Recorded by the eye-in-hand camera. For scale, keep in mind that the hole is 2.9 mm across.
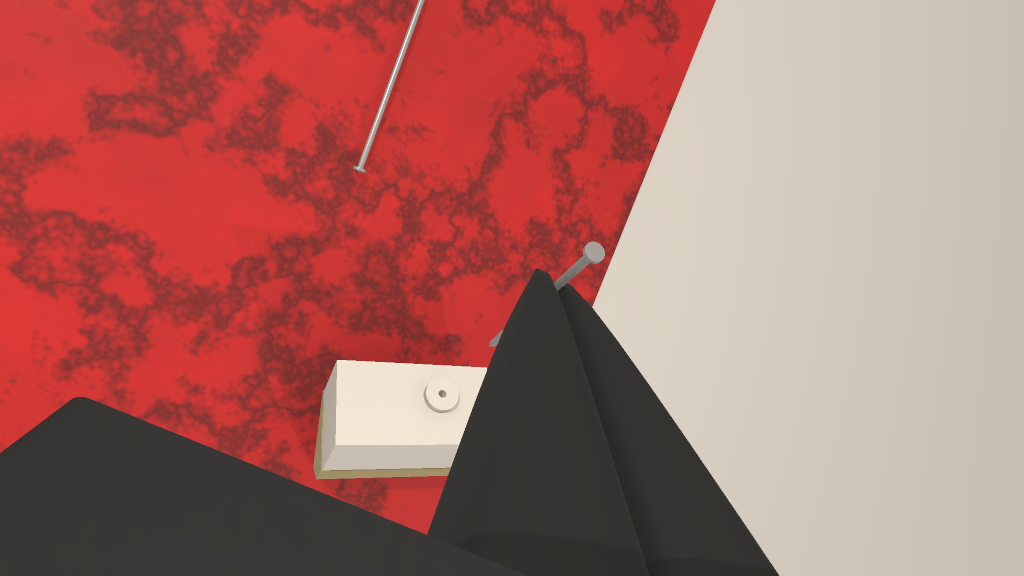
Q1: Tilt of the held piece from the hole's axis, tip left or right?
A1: Right

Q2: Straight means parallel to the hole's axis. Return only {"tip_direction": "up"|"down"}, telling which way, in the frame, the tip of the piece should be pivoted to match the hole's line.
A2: {"tip_direction": "down"}

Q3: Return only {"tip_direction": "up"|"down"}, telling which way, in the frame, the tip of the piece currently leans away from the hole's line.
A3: {"tip_direction": "up"}

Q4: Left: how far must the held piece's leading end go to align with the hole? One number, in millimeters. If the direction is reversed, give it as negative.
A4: +2.9

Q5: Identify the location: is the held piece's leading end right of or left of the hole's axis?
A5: Right

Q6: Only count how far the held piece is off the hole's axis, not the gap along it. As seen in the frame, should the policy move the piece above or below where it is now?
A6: Below

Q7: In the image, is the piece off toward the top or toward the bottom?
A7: Top

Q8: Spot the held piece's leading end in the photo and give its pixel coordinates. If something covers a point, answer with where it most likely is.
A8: [489, 346]

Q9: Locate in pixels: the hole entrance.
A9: [442, 393]

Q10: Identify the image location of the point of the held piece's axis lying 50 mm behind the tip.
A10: [552, 289]

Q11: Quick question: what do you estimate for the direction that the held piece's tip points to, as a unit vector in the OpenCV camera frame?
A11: [-0.33, 0.35, 0.88]

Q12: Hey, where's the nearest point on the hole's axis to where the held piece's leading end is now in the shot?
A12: [480, 346]

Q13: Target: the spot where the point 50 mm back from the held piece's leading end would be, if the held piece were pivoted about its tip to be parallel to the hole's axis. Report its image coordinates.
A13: [565, 256]

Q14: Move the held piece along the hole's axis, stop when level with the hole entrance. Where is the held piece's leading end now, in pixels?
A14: [450, 392]
